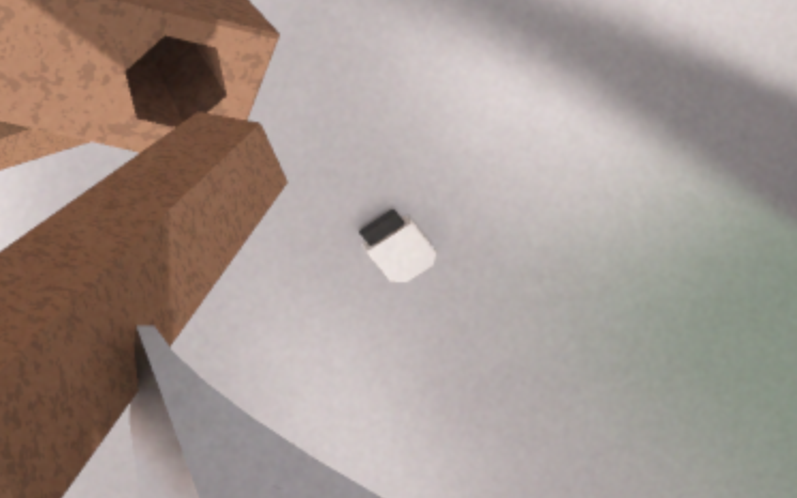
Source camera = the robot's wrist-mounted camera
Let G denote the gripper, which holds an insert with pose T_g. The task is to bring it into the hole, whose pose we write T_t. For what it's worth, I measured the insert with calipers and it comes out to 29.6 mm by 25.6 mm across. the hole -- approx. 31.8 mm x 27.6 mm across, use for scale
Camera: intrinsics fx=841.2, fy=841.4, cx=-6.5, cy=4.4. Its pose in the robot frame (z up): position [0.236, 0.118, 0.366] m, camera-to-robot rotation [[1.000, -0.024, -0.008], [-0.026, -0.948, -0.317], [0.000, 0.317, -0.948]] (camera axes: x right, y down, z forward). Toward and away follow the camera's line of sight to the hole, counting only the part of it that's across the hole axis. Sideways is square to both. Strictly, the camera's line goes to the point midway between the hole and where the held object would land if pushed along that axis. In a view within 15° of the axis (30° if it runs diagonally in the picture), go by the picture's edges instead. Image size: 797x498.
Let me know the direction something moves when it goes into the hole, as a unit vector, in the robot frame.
[0.00, 0.00, -1.00]
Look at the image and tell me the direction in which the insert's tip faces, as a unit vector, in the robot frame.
[0.50, -0.20, -0.85]
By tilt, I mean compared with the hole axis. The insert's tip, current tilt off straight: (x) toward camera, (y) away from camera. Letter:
y
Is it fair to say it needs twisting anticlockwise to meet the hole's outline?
No
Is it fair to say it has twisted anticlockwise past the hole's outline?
Yes
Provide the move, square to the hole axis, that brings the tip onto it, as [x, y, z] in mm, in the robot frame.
[-1.8, 0.5, 0.0]
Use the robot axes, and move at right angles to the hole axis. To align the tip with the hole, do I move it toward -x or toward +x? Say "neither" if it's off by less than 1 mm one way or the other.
-x
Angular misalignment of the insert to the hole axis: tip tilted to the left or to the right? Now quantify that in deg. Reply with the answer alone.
21 degrees right
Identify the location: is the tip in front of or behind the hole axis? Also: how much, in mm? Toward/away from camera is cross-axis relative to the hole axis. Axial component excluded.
1 mm behind
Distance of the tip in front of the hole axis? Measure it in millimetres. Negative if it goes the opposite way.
-1
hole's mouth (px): [176, 83]
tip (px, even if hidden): [225, 168]
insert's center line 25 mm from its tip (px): [194, 198]
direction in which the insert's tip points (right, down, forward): [0.50, -0.10, 0.86]
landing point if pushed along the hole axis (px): [182, 85]
